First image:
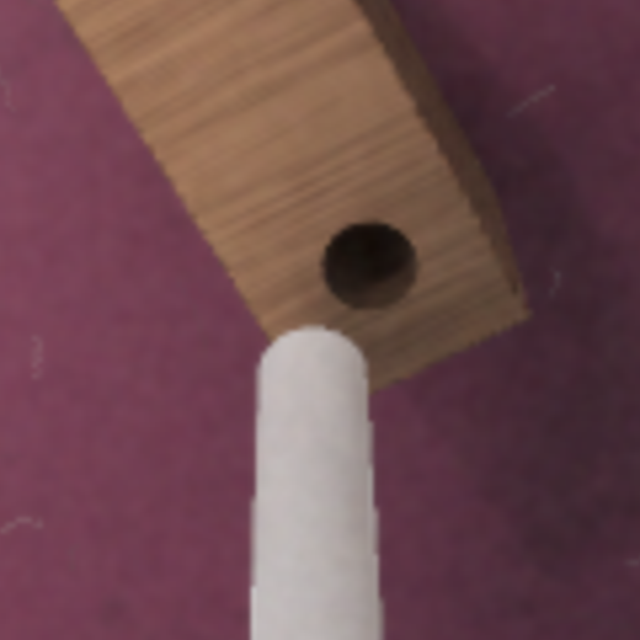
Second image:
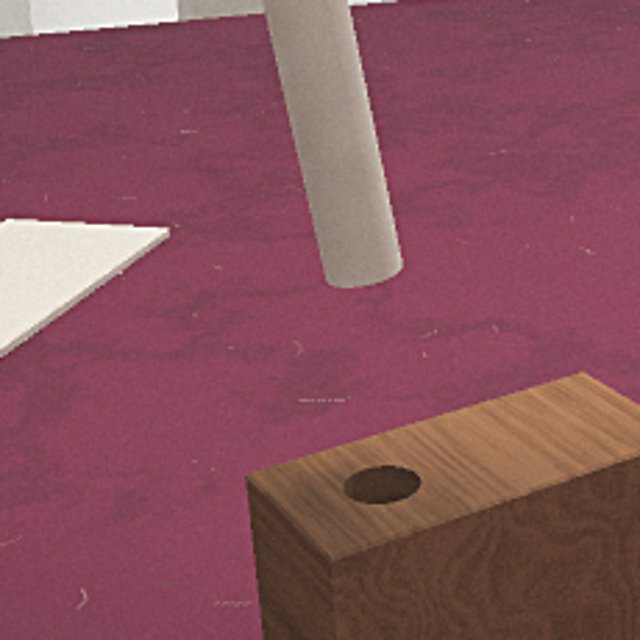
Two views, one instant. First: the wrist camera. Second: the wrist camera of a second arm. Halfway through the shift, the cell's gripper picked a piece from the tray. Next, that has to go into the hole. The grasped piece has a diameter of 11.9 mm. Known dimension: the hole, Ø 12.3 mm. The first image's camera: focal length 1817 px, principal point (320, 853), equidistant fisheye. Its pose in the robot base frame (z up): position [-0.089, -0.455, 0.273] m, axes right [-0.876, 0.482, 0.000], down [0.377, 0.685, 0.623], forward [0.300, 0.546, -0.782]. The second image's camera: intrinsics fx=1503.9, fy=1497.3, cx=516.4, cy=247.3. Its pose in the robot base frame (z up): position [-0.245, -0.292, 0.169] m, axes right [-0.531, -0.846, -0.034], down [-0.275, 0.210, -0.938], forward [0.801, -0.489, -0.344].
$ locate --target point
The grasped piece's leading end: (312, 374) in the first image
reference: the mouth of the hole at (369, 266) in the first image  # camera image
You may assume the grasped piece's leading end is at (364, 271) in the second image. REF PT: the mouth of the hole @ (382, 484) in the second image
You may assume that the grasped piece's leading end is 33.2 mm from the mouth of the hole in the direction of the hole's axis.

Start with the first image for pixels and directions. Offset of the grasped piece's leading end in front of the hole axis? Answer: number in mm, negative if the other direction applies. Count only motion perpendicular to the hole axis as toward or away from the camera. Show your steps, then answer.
The first image: tip at (312, 374), hole at (369, 266)
The second image: tip at (364, 271), hole at (382, 484)
Let g be the gap along the axis, d the offset away from the first image's camera, and s the offset to the right in the first image
s ≈ -7.1 mm
In the first image it looks 11.6 mm out along the axis: 0.34 g + 0.94 d + 0.04 s = 11.6
In the second image it looks 32.6 mm out along the axis: 0.88 g + 0.01 d - 0.48 s = 32.6
Solving: g = 33.2 mm, d = 0.6 mm
So: -0.6

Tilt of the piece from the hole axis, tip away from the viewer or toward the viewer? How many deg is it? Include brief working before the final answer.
If it were straight, the piece would be seen about 23° from end-on
It's seen about 31° from end-on
Its rear end leans 31 - 23 = 8° away from the viewer, so its tip points toward the viewer
So: Toward, 8°
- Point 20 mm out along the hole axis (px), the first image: (373, 324)
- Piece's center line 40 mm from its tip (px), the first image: (315, 594)
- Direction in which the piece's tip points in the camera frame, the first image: [-0.01, -0.72, 0.70]
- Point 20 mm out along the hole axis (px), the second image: (373, 368)
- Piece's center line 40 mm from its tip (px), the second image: (309, 18)
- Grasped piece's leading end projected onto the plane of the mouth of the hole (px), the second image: (378, 463)
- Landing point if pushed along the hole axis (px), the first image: (313, 271)
